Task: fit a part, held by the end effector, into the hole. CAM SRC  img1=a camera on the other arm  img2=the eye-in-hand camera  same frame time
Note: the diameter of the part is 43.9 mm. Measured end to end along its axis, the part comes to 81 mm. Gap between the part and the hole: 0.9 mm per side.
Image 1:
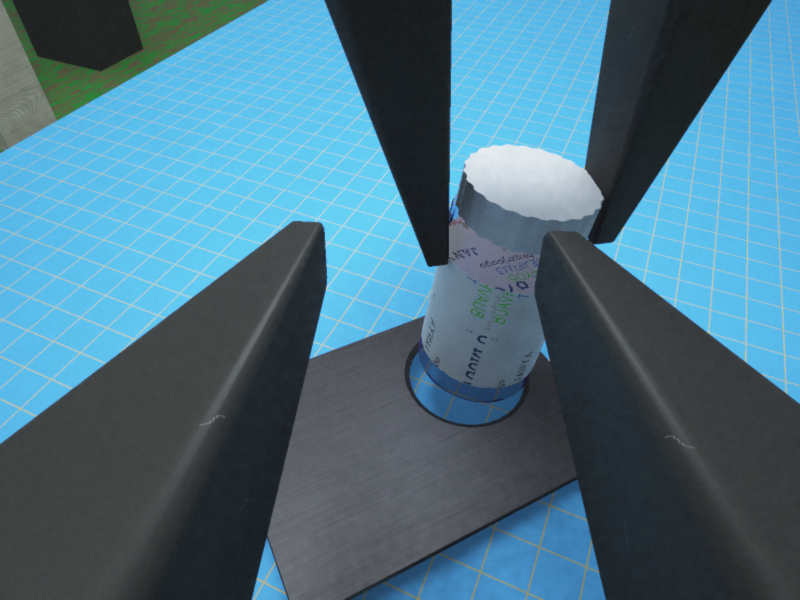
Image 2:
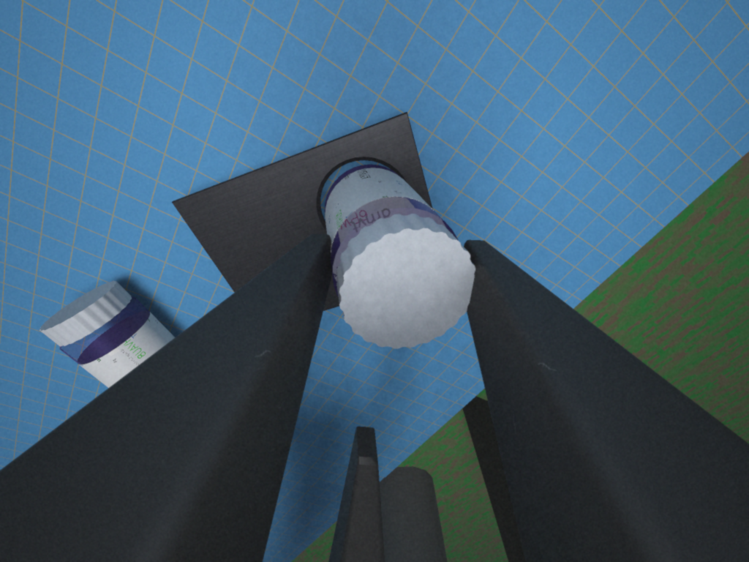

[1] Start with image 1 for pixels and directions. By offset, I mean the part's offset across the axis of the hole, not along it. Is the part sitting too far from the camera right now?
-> Yes

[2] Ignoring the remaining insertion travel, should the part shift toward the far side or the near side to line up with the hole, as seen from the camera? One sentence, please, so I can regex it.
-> It should shift toward the near side.

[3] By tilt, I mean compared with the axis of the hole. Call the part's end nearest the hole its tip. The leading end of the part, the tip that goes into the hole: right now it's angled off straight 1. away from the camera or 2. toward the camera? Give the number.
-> 2

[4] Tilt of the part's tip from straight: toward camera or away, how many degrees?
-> Toward, 4°

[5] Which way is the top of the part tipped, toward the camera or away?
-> away

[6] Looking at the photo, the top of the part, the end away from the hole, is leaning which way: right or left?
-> right

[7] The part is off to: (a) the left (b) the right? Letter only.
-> b

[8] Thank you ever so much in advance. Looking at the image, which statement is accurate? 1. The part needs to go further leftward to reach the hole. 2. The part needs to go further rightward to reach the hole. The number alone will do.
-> 1
